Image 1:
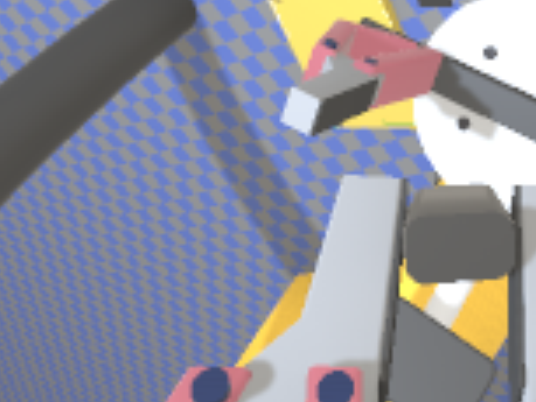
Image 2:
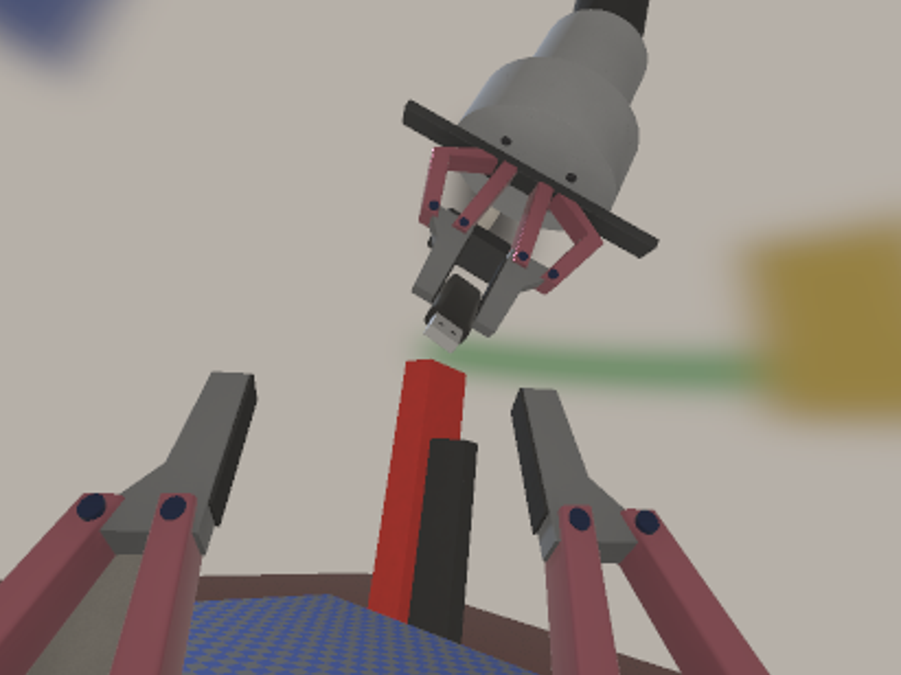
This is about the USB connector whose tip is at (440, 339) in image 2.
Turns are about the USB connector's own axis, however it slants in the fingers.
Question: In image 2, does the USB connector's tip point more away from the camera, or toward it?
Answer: toward
